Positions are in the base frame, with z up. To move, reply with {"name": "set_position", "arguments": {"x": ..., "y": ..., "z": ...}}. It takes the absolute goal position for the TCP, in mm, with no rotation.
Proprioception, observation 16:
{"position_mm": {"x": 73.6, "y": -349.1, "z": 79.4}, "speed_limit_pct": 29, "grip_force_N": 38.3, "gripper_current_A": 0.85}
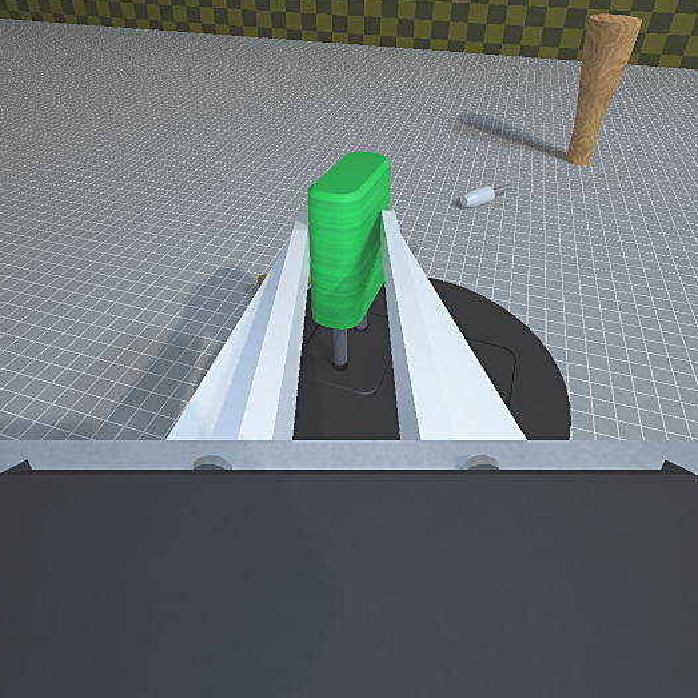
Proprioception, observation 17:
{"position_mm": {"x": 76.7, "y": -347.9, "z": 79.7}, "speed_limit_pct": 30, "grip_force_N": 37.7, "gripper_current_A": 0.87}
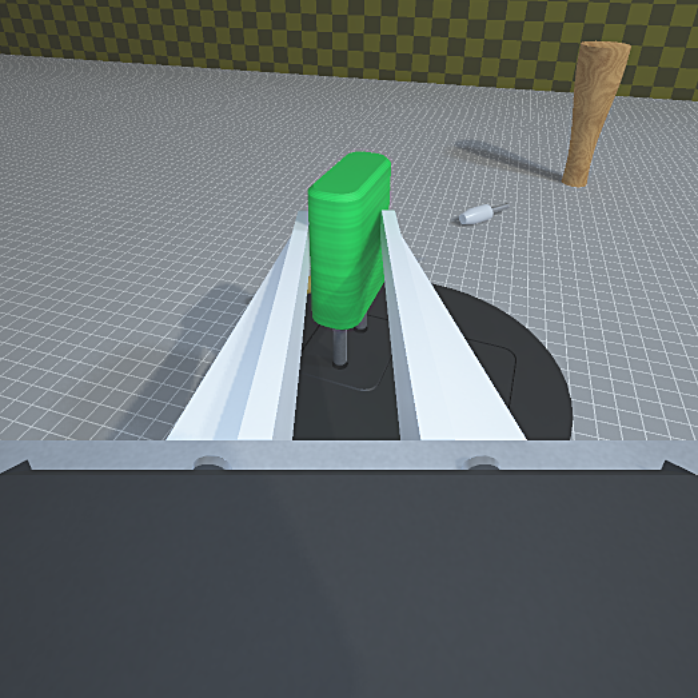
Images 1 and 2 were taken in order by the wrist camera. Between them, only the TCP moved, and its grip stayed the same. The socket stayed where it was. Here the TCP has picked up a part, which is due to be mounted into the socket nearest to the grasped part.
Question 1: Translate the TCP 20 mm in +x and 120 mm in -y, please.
{"name": "set_position", "arguments": {"x": 96.7, "y": -467.9, "z": 79.7}}

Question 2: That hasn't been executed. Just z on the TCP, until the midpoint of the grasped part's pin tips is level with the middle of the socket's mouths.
{"name": "set_position", "arguments": {"x": 76.7, "y": -347.9, "z": 78.6}}
